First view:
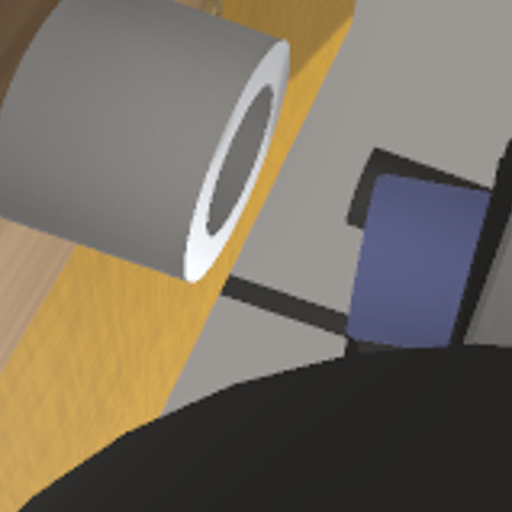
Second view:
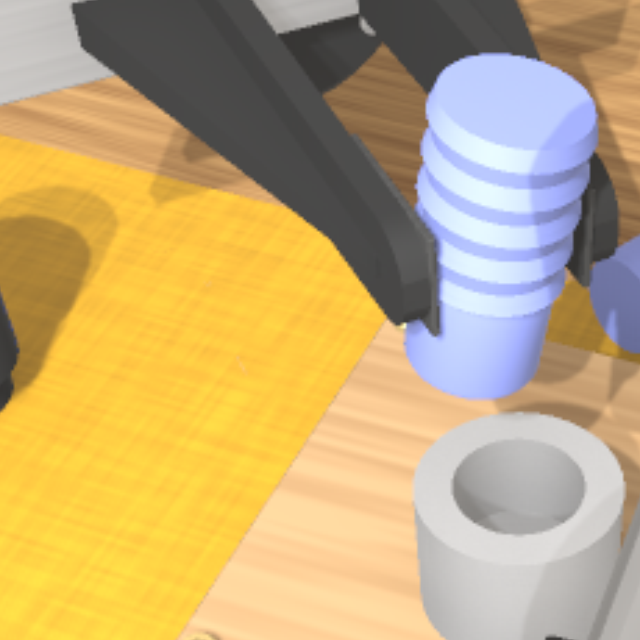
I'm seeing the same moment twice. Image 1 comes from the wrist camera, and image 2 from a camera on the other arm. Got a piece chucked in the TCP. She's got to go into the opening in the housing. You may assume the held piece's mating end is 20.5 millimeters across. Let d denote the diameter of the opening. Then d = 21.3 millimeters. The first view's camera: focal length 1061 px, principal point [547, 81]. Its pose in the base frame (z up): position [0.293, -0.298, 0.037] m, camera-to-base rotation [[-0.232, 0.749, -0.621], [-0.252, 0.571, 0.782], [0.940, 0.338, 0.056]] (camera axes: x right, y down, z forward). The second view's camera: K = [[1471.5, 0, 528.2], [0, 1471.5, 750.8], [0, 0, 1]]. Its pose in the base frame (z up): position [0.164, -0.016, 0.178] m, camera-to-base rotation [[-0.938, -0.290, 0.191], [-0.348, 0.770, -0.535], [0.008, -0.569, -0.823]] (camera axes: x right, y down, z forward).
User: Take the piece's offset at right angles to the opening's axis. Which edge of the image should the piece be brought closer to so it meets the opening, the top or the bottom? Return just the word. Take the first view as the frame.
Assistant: top

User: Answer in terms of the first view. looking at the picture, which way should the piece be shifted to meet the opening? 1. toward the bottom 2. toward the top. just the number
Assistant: 2

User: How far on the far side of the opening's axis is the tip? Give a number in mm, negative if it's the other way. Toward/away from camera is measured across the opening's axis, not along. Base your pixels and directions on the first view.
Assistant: -8.6

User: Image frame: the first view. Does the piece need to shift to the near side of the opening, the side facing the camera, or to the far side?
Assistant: far

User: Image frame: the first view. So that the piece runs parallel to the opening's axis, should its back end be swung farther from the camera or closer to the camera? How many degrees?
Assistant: closer, 1°

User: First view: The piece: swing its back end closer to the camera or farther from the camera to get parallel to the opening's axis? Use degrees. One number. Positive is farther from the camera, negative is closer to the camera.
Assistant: -1

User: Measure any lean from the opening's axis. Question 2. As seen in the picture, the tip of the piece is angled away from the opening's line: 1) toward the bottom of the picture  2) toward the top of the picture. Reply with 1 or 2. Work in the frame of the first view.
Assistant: 1

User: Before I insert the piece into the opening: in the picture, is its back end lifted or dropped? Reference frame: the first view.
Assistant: Lifted
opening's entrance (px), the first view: [241, 160]
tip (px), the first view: [362, 253]
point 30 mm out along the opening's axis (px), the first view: [455, 234]
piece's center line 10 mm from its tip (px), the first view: [441, 267]
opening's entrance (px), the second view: [518, 485]
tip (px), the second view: [471, 354]
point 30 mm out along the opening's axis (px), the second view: [519, 334]
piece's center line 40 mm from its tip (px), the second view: [514, 112]
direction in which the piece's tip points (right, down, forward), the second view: [-0.17, 0.56, 0.81]
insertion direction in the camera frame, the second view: [-0.01, 0.57, 0.82]
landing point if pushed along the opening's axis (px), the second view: [474, 451]
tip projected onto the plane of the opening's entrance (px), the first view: [210, 201]

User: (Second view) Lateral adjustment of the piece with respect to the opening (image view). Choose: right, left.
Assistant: Right
